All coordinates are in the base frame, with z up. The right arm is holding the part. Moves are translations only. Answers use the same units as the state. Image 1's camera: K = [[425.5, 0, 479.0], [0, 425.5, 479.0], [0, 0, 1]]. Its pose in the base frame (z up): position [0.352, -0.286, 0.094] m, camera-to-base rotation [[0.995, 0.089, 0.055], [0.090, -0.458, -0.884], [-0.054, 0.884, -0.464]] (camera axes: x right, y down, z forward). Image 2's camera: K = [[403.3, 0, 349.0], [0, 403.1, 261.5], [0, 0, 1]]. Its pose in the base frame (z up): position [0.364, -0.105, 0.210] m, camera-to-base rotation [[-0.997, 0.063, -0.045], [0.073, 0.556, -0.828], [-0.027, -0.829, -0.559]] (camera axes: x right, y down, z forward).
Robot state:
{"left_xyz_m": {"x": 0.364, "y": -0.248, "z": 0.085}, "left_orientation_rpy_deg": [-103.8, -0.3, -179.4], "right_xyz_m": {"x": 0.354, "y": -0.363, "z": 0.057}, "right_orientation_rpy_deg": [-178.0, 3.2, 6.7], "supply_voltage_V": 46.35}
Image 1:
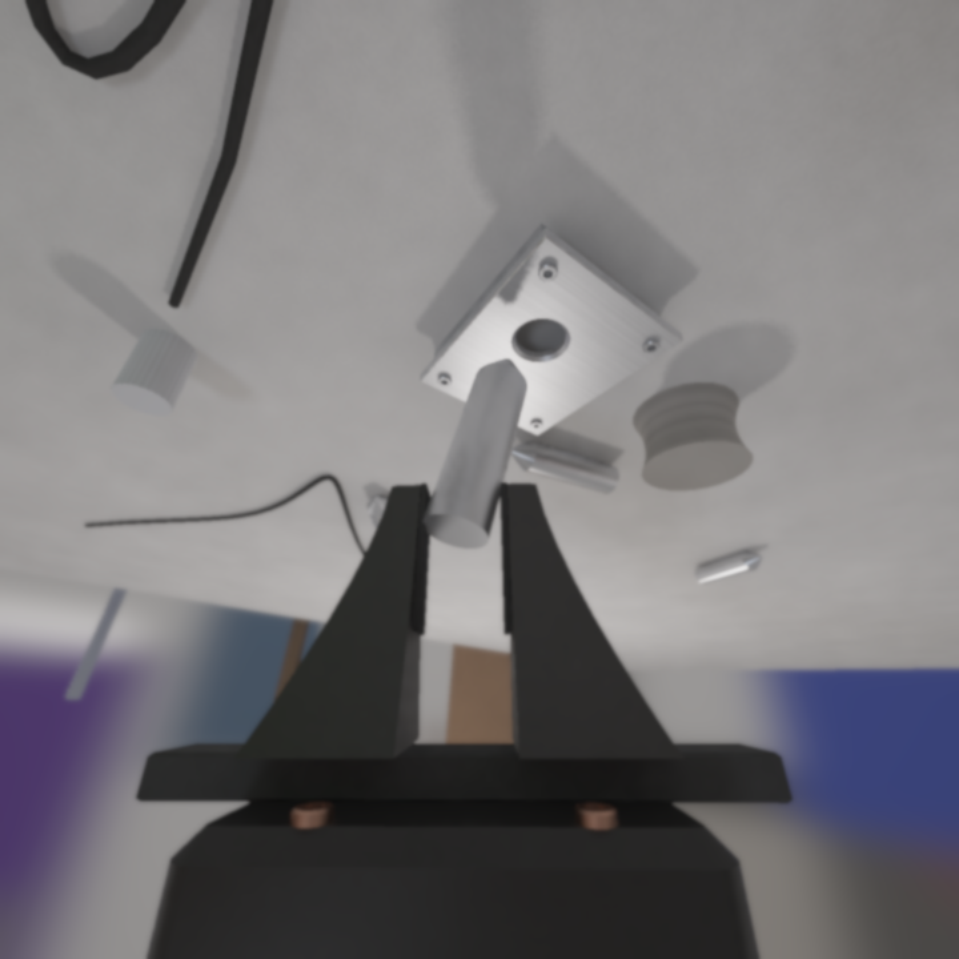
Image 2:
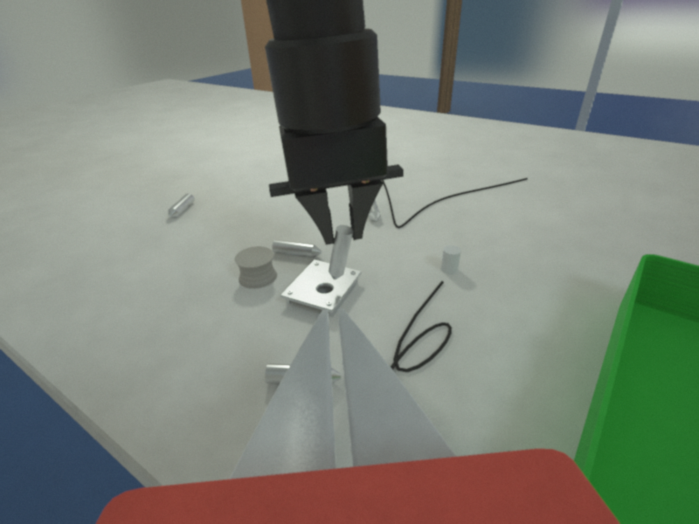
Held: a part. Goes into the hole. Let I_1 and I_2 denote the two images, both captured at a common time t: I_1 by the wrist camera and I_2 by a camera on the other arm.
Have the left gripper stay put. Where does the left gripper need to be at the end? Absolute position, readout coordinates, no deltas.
{"x": 0.364, "y": -0.248, "z": 0.085}
